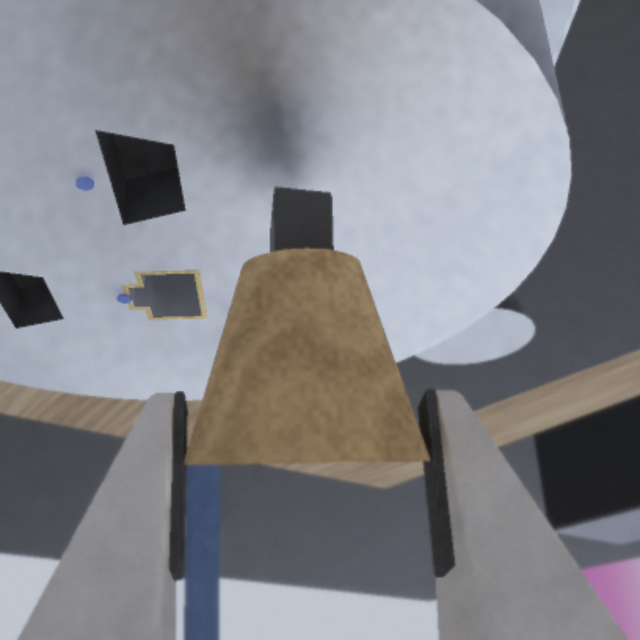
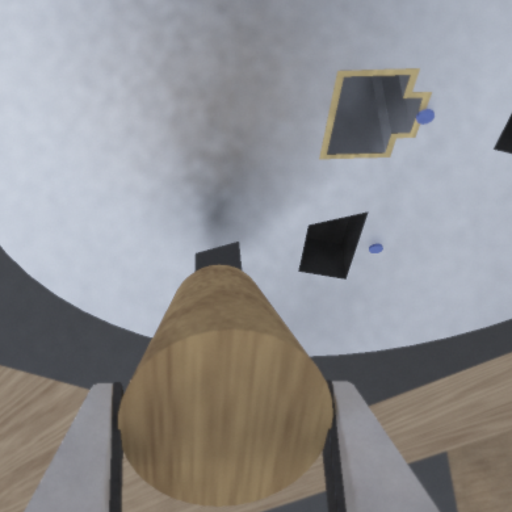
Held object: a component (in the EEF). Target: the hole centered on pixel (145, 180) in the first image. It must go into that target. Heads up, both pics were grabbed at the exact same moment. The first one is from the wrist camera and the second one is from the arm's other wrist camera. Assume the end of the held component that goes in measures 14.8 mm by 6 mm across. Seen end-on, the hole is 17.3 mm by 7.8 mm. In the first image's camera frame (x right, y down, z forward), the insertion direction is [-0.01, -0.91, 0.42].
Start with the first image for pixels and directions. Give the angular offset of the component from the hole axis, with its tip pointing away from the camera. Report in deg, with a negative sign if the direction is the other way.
-18

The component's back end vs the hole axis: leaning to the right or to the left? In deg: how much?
1° right

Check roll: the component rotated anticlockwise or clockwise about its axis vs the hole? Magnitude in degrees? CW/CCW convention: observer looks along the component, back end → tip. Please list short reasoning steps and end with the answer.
Across its tip, its midline runs from (272, 207) to (326, 207)
Matched to the hole, that would run from (272, 207) to (326, 206)
So it's rolled about 2° clockwise
=> 2° clockwise

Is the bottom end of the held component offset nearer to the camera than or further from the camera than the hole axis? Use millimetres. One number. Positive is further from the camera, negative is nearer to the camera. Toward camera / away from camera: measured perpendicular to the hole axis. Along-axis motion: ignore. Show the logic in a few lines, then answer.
The first image: tip at (299, 207), hole at (145, 180)
The second image: tip at (215, 280), hole at (329, 248)
Let g be the gap along the axis, d the offset away from the first image's camera, and s the offset to the right in the first image
s ≈ 16.8 mm
In the first image it looks 1.5 mm out along the axis: 0.8 g + 0.59 d - 0.06 s = 1.5
In the second image it looks 2.1 mm out along the axis: 0.83 g - 0.53 d - 0.16 s = 2.1
Solving: g = 4.5 mm, d = -1.9 mm
=> -1.9

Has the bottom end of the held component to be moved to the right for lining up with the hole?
No

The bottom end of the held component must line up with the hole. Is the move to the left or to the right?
Left
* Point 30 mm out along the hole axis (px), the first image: (132, 434)
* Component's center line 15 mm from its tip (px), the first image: (302, 344)
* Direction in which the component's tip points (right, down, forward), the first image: [-0.02, -0.99, 0.12]
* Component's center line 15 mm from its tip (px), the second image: (219, 355)
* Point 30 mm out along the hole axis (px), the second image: (353, 443)
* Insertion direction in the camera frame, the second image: [-0.01, -0.90, 0.44]
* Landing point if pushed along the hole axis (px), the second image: (214, 254)
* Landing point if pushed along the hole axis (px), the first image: (298, 172)

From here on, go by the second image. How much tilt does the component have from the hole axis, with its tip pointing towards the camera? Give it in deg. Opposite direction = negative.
-18
